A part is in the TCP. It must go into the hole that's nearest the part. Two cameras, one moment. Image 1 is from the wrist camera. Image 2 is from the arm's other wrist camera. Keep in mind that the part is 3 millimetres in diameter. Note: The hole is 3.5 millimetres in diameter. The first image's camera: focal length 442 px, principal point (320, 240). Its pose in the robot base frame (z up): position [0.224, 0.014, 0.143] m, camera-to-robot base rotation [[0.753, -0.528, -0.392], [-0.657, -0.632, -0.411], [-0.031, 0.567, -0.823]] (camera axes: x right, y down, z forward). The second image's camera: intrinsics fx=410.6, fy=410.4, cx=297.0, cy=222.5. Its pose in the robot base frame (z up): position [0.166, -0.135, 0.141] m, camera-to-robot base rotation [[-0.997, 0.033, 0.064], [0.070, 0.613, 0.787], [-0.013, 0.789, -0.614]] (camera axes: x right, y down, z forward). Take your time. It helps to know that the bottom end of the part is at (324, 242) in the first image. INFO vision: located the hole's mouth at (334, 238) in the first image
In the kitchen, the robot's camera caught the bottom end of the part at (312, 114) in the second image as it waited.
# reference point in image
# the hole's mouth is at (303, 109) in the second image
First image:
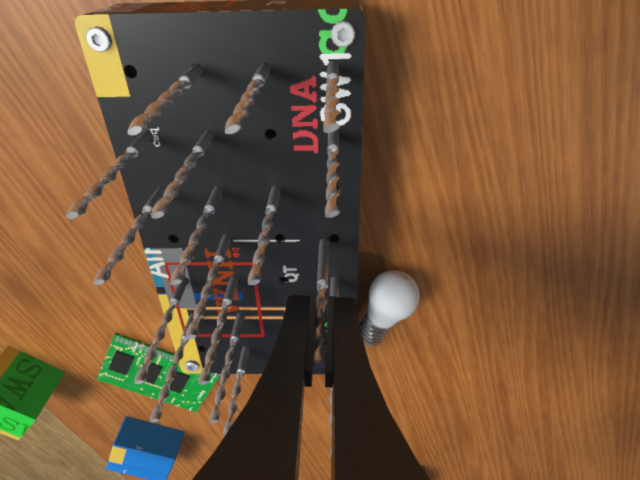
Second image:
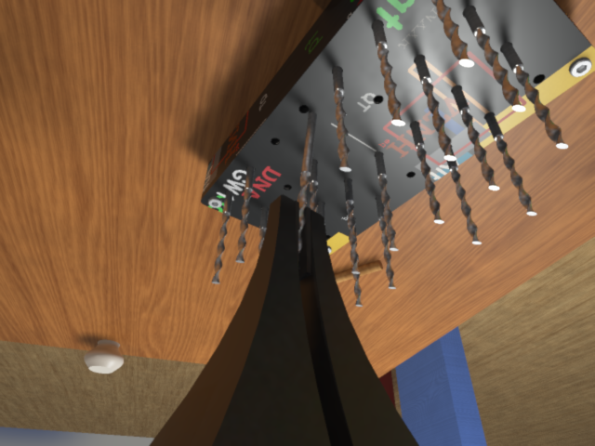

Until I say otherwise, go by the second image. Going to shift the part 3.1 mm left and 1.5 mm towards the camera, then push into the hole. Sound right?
Not yet. Swing the part's rear end 5 deg right and 6 deg towards the camera, pivoting on its leading end. Then make that move, and guide it straight in.
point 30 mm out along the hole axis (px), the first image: (333, 300)
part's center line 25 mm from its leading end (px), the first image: (322, 282)
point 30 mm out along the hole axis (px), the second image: (303, 171)
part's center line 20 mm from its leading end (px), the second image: (307, 159)
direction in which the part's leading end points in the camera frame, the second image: [0.10, -0.85, 0.52]
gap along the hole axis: 1.2 mm
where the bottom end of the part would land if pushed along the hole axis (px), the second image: (312, 112)
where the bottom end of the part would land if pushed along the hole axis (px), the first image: (324, 240)
